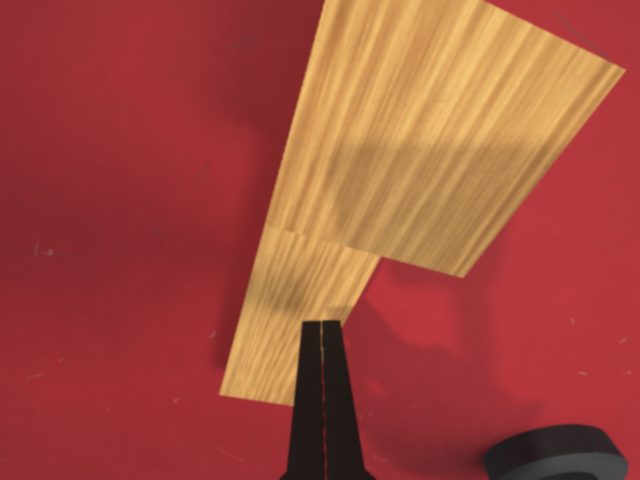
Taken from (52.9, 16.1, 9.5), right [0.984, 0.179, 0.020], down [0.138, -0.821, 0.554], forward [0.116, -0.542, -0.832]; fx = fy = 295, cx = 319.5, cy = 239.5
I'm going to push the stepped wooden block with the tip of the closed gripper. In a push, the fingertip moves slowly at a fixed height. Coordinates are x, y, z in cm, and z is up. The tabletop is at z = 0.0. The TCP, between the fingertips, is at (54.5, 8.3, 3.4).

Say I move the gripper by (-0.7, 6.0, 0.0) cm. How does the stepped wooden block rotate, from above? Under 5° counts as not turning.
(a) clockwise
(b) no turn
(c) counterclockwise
b

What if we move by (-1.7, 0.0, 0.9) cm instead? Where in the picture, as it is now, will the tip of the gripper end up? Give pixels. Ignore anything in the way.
(265, 360)

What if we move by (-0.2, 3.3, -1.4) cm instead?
(333, 231)
